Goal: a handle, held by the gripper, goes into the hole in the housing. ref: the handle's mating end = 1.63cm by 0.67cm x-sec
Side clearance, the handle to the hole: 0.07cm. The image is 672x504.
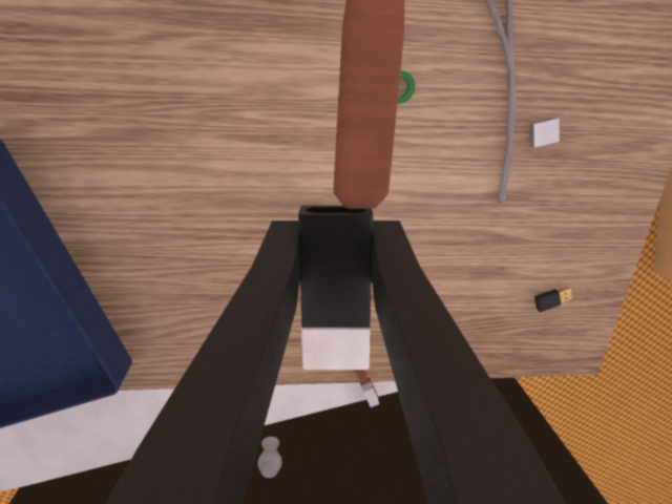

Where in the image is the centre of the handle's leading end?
[359, 206]
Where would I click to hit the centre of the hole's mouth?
[335, 209]
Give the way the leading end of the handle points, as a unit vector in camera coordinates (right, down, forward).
[-0.06, 0.94, 0.33]
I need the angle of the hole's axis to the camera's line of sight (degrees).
76.2 degrees
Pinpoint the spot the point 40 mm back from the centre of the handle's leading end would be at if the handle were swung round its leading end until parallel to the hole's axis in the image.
[362, 56]
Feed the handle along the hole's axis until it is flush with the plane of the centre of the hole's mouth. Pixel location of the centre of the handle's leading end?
[359, 210]
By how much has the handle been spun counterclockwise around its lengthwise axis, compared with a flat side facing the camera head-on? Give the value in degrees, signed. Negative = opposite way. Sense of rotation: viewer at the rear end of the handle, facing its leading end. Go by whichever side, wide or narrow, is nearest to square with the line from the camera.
14.7
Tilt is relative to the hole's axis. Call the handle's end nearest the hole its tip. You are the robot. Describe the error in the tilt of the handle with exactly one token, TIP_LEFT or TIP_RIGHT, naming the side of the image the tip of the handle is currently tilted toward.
TIP_LEFT
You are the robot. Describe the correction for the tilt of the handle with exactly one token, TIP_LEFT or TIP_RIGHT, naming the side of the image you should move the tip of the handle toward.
TIP_RIGHT
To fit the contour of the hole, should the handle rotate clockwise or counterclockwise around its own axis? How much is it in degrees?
clockwise, 10.6 degrees
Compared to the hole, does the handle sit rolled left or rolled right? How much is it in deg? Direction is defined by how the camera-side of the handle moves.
right, 10.6 degrees
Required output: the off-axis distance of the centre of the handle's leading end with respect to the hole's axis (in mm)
7.1 mm
